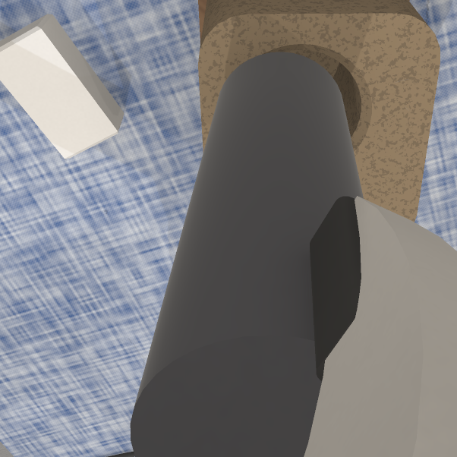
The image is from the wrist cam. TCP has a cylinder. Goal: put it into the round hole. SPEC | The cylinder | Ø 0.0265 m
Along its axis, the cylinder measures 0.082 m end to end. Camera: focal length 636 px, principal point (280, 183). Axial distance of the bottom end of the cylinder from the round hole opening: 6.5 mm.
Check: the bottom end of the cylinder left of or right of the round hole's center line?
Left

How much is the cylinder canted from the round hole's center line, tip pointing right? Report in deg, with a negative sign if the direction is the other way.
3

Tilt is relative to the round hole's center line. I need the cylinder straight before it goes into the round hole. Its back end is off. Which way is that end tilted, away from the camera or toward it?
Toward the camera.

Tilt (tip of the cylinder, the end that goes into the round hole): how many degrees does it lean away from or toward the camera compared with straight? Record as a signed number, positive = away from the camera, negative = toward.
4°

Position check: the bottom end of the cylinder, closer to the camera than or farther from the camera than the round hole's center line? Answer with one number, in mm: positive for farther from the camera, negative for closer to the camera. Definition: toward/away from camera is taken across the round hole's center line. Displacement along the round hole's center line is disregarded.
-4.0

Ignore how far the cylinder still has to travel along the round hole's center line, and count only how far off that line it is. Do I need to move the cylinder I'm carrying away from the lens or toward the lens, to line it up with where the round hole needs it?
I need to move it away from the lens.

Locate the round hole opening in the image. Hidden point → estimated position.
(299, 114)

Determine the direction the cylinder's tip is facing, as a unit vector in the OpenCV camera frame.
[0.01, -0.47, 0.88]

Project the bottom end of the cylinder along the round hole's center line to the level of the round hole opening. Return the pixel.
(278, 101)
